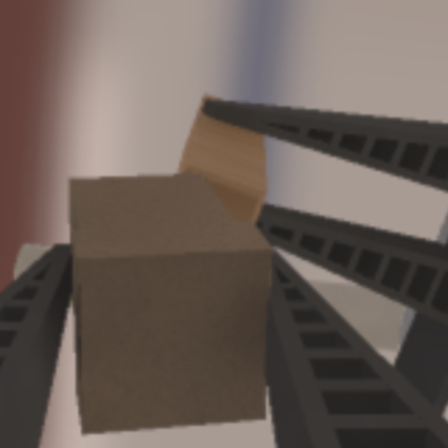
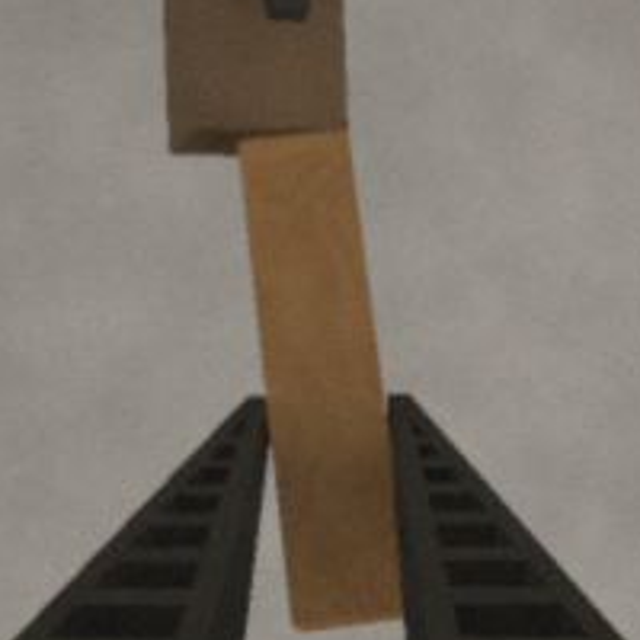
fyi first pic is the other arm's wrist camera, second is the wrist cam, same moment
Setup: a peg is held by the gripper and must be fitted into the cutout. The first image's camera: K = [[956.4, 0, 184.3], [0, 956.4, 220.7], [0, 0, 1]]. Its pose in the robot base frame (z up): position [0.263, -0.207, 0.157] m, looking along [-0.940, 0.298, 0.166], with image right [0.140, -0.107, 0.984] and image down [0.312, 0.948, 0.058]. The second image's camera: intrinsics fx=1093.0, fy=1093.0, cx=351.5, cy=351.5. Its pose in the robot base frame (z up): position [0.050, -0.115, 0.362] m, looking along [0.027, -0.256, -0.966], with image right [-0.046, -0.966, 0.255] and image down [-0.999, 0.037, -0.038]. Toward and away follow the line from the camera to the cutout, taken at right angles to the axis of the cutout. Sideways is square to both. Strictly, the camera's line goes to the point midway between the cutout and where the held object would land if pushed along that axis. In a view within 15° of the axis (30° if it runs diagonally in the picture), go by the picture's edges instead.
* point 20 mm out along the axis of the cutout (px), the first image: (123, 206)
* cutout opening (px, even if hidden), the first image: (135, 238)
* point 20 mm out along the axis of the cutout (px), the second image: (259, 260)
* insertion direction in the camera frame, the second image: [-0.04, -1.00, -0.01]
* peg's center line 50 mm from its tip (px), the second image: (333, 465)
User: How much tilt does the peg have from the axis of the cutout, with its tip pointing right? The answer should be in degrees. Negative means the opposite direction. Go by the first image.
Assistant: -13
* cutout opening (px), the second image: (254, 144)
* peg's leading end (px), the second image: (294, 152)
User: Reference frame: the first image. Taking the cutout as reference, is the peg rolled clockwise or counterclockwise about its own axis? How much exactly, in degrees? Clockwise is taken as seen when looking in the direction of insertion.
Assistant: counterclockwise, 19°
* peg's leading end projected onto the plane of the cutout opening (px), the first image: (216, 224)
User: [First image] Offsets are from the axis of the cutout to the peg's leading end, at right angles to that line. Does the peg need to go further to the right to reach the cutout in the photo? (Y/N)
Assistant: N
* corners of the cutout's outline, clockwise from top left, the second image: (194, 151), (217, 132), (318, 136), (288, 154)
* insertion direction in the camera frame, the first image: [0.18, 0.31, -0.93]
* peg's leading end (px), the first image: (212, 218)
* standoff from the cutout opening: 4.2 mm
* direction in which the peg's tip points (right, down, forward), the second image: [-0.13, -0.97, 0.22]
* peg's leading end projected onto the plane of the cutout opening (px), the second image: (293, 126)
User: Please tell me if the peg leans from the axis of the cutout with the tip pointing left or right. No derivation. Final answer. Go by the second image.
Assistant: left
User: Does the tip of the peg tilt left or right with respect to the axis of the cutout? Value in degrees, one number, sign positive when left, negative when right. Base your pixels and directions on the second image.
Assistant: +4
